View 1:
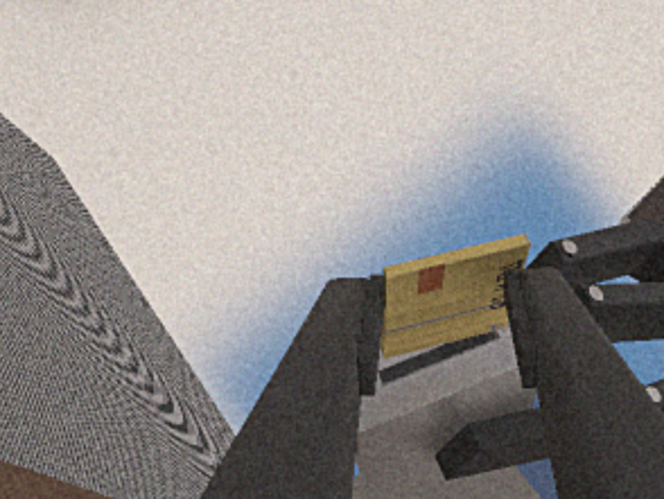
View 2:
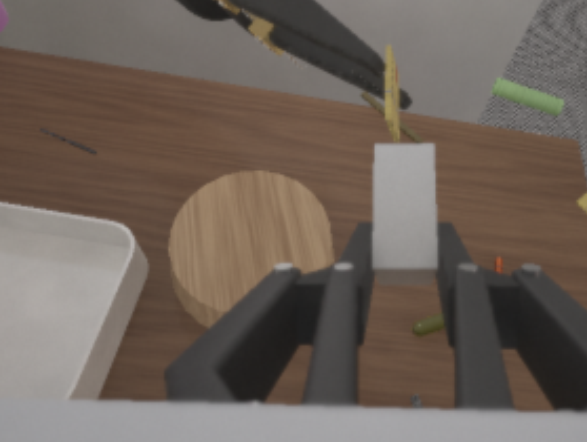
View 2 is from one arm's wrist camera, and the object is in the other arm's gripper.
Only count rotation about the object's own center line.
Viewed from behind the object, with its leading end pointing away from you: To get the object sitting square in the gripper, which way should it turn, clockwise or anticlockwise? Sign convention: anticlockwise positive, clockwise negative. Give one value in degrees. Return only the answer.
-15

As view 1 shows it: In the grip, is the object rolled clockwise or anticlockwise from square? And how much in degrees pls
Anticlockwise, 15°

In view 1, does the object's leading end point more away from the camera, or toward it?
Away
